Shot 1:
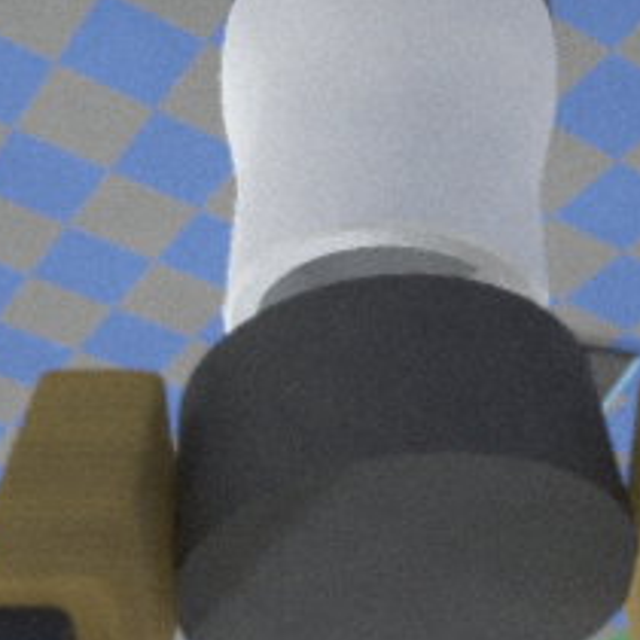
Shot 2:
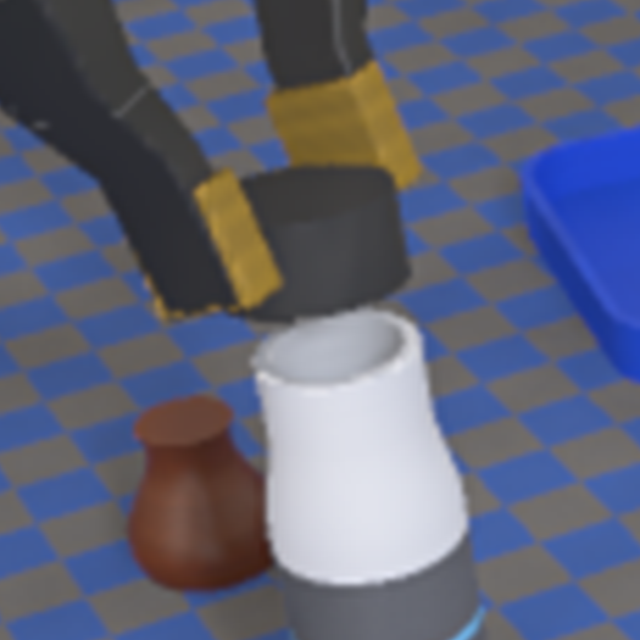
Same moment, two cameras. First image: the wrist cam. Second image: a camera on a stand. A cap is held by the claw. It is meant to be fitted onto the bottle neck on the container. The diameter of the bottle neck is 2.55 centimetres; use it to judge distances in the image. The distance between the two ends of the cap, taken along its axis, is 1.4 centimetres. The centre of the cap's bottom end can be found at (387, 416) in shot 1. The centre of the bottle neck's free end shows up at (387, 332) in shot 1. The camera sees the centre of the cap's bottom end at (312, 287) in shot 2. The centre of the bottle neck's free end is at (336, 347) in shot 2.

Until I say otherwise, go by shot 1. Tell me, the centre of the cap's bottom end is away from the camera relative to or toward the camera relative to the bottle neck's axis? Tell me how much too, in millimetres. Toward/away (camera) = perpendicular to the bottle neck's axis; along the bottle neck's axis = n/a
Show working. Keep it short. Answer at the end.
Shot 1: leading end at (387, 416), bottle neck at (387, 332)
Shot 2: leading end at (312, 287), bottle neck at (336, 347)
Let g be the gap along the axis, d the offset away from shot 1's camera, and s the offset to the right in shot 1
s ≈ 0.1 mm
In shot 1 it looks 6.1 mm out along the axis: 0.8 g + 0.6 d = 6.1
In shot 2 it looks 9.2 mm out along the axis: 0.89 g - 0.29 d + 0.35 s = 9.2
Solving: g = 9.5 mm, d = -2.5 mm
Final answer: Toward, 2.5 mm
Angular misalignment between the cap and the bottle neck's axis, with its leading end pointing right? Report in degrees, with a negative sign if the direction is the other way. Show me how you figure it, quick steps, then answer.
Leading end at (387, 416)
10 mm back along its center line: (403, 535)
If it were straight, that would be at (386, 543)
The difference has a component of 16.5 px right
At about 14.98 px/mm, that's 16.5 / 14.98 = 1.1 mm
Its rear end leans asin(1.1 / 10) = 6° that way, so its leading end points left
Final answer: -6
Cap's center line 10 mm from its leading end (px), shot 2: (300, 223)
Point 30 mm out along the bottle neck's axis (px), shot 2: (302, 162)
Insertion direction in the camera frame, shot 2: [0.08, 0.78, 0.62]
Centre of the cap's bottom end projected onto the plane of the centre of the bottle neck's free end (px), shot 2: (323, 344)
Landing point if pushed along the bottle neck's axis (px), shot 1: (388, 312)
